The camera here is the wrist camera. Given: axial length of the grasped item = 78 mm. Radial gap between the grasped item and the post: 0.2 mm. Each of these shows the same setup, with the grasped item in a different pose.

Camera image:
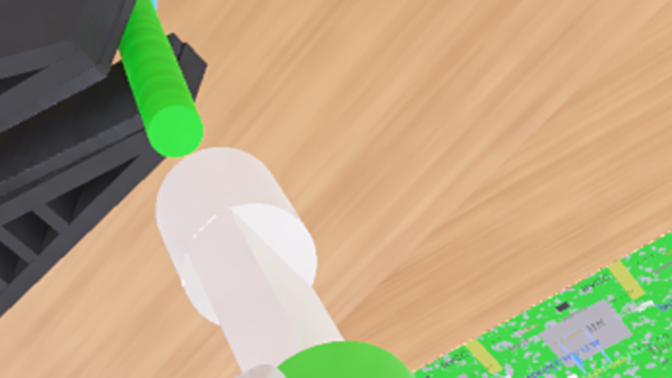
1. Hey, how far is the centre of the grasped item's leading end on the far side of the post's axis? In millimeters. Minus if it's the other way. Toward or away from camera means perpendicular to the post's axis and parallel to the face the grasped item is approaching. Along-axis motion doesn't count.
-0.4

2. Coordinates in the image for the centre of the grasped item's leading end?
(217, 207)

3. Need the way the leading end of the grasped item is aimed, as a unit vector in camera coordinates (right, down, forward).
[-0.30, -0.55, 0.78]

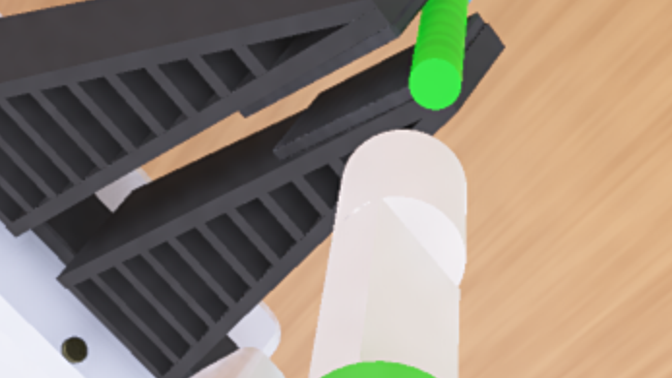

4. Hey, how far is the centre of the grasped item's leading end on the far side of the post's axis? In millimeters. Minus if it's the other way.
-0.2

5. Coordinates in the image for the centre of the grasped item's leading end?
(404, 187)

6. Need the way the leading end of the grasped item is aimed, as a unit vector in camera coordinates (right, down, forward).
[0.05, -0.63, 0.78]

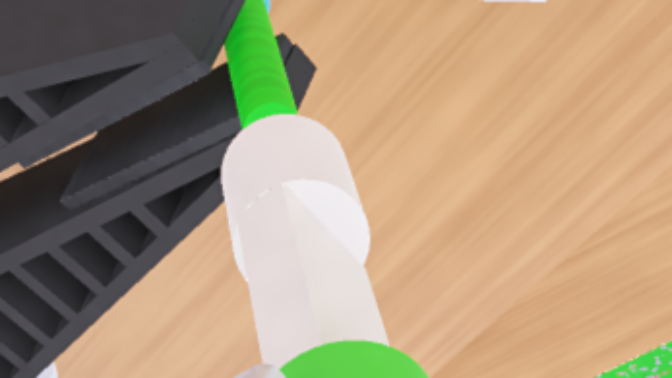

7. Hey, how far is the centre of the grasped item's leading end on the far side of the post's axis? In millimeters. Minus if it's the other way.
0.0

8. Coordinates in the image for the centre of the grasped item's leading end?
(284, 173)

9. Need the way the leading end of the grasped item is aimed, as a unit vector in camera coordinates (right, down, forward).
[-0.17, -0.62, 0.77]

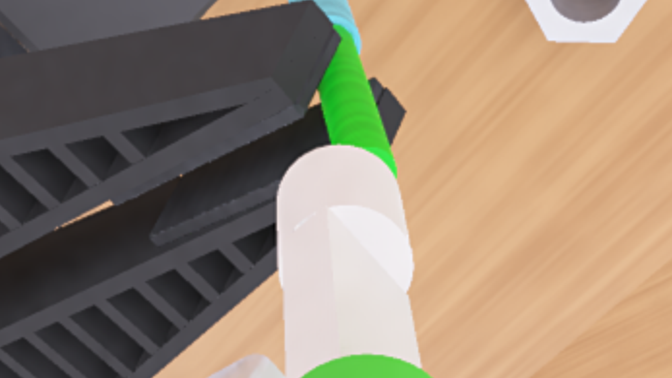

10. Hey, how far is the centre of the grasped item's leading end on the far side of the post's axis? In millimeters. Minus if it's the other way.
-1.8

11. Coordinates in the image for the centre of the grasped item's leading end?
(338, 203)

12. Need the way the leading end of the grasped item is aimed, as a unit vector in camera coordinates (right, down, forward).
[-0.08, -0.59, 0.80]

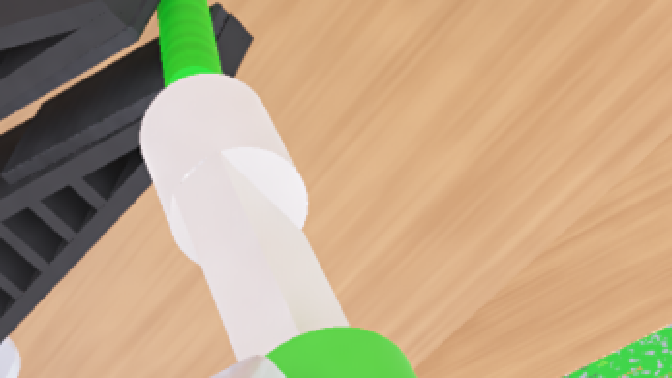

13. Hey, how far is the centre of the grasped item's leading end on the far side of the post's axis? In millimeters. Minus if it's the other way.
-1.2

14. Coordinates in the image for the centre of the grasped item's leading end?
(204, 133)

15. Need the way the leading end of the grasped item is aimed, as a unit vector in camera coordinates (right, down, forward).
[-0.30, -0.66, 0.69]

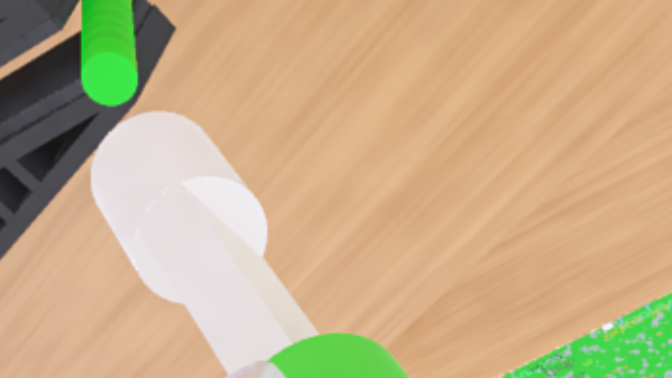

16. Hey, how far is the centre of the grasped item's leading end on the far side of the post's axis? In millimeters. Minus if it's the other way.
-1.1

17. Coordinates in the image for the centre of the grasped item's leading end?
(153, 172)

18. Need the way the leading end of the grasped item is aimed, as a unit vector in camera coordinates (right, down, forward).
[-0.41, -0.59, 0.70]

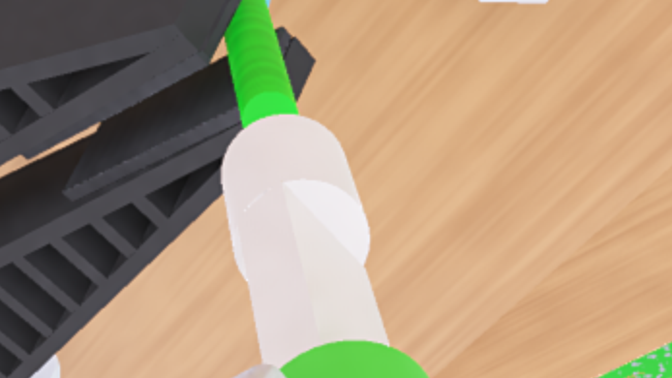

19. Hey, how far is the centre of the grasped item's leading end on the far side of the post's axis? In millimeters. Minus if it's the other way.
0.0

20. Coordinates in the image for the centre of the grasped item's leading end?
(284, 173)

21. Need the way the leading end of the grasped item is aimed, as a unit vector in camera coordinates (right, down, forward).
[-0.17, -0.62, 0.77]

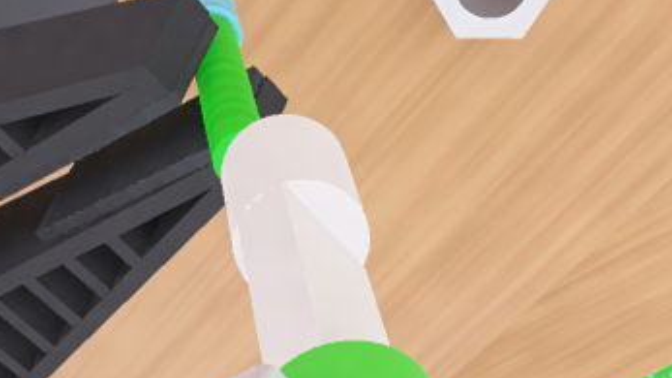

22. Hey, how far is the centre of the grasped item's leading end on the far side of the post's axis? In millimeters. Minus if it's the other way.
-2.0

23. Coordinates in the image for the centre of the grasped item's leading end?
(284, 173)

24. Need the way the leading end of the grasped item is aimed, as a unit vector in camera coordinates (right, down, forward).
[-0.17, -0.62, 0.77]
